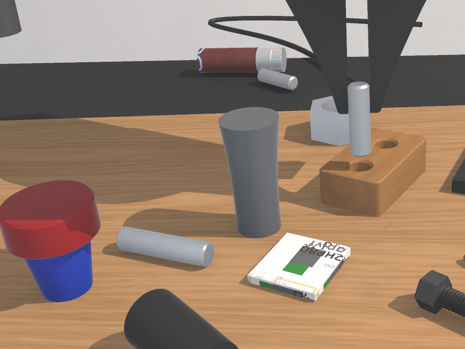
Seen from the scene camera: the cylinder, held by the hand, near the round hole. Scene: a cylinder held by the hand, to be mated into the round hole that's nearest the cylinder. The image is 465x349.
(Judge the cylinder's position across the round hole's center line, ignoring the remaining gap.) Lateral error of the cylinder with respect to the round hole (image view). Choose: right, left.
Right
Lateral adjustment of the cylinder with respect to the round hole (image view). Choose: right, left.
Left
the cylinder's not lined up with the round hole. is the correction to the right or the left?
to the left
